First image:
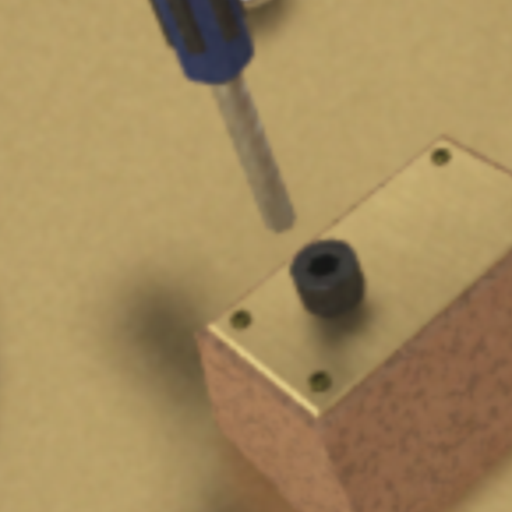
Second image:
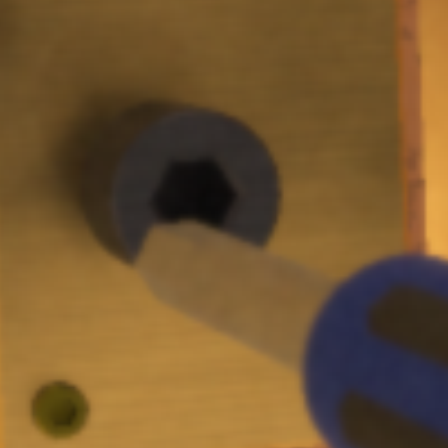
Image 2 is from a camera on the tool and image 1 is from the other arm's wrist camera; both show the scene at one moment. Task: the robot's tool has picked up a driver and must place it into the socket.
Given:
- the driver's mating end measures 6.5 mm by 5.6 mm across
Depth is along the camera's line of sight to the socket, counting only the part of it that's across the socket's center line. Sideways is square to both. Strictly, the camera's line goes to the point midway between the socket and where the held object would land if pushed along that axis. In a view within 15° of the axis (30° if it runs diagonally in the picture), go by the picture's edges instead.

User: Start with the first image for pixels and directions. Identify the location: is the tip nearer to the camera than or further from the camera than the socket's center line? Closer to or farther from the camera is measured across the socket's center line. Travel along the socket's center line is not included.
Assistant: further

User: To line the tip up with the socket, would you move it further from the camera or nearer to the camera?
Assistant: nearer

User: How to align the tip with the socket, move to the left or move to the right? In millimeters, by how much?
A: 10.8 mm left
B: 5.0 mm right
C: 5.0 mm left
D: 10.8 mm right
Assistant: B

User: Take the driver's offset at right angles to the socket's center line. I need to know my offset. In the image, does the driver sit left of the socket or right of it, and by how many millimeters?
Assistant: Left of it, 5.0 mm
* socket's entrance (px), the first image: (322, 262)
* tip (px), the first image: (281, 223)
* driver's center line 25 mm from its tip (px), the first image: (246, 131)
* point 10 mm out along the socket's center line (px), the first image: (310, 228)
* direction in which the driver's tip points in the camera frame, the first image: [0.26, 0.65, 0.71]
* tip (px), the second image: (173, 260)
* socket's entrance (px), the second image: (198, 199)
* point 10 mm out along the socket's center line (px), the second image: (243, 215)
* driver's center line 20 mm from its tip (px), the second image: (271, 304)
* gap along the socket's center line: 10.4 mm
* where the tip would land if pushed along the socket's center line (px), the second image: (130, 240)
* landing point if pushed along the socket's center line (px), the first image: (295, 258)

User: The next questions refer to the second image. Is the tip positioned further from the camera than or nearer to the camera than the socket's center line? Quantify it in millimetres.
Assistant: 3.9 mm nearer

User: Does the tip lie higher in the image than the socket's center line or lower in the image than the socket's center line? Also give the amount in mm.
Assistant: 5.0 mm lower

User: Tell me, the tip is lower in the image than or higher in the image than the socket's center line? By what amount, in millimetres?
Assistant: 5.0 mm lower
